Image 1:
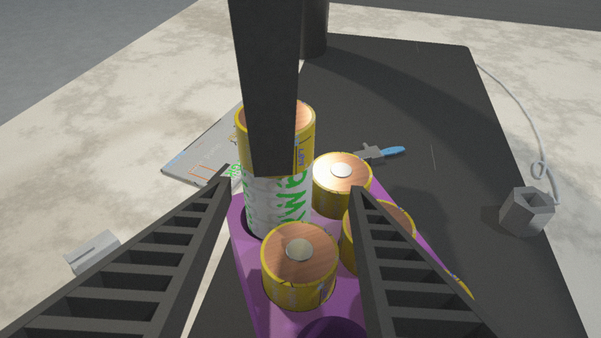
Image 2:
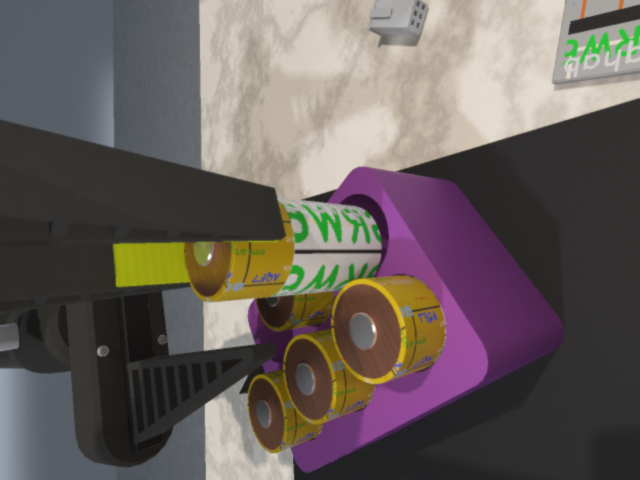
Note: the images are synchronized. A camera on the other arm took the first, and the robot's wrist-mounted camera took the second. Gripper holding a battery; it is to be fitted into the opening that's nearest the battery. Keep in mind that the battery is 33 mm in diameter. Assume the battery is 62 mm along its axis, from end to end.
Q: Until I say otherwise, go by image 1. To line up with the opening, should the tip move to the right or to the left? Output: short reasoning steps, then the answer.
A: Tip at (279, 217), opening at (272, 215)
Gap along the axis ≈ 1.7 mm
Pushed straight in, it lands at (279, 219)
Its miss has a component of 6.2 px to the right
Scale that way ≈ 1.91 px/mm
Offset = 6.2 / 1.91 = 3.2 mm
Answer: left
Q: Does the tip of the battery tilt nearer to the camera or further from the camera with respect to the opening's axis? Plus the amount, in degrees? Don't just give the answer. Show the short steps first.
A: If it were straight, the battery would be seen about 40° from end-on
It's seen about 43° from end-on
Its tail end leans 43 - 40 = 3° further from the camera, so its tip points nearer to the camera
Answer: nearer, 3°
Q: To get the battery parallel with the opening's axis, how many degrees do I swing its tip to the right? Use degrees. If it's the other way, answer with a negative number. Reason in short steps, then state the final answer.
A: Tip at (279, 217)
20 mm back along its center line: (278, 189)
If it were straight, that would be at (278, 190)
The difference has a component of 0.0 px to the right
At about 2.08 px/mm, that's 0.0 / 2.08 = 0.0 mm
Its tail end leans asin(0.0 / 20) = 0° that way
Answer: 0
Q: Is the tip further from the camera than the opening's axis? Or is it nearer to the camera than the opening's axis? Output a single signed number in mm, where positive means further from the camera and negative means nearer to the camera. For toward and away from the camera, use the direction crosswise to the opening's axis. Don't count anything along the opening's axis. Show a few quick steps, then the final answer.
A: Image 1: tip at (279, 217), opening at (272, 215)
Image 2: tip at (349, 247), opening at (355, 236)
Let g be the gap along the axis, d the offset away from image 1's camera, and s the offset to the right in image 1
s ≈ 3.3 mm
In image 1 it looks -1.4 mm out along the axis: 0.65 g + 0.76 d - 0.01 s = -1.4
In image 2 it looks 2.4 mm out along the axis: 0.71 g - 0.65 d - 0.27 s = 2.4
Solving: g = 1.7 mm, d = -3.2 mm
Answer: -3.2
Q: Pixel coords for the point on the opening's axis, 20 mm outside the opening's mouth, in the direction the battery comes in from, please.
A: (271, 188)
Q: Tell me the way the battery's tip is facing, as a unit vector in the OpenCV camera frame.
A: [-0.02, 0.76, 0.64]
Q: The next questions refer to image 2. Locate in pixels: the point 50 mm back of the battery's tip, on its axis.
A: (238, 246)
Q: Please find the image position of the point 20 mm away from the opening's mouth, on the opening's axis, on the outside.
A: (316, 236)
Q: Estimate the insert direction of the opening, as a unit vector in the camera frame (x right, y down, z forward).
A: [0.78, 0.00, 0.63]
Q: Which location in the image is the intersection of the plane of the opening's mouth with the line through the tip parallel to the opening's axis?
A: (352, 247)
